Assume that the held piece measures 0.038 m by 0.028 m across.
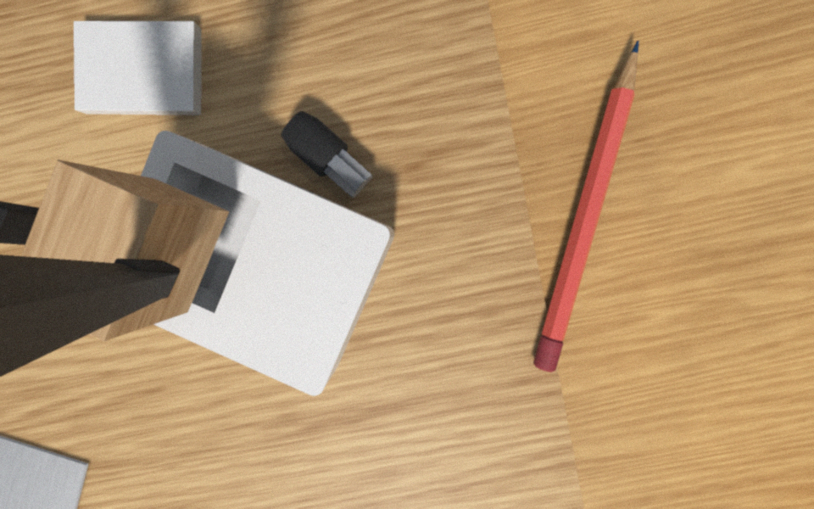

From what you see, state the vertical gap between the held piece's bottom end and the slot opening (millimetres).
6.7
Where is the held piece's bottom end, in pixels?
(172, 245)
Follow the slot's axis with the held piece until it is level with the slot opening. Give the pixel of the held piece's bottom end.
(182, 245)
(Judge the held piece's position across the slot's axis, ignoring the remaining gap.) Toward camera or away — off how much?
4.6 mm away from the camera.
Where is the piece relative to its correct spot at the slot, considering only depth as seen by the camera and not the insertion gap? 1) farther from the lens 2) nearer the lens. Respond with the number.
1
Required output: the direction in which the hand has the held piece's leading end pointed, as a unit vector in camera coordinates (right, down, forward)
[0.04, -0.05, 1.00]
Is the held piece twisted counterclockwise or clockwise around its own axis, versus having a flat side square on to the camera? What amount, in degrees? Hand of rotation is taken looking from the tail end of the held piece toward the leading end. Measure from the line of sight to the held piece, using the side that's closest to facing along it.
27° clockwise
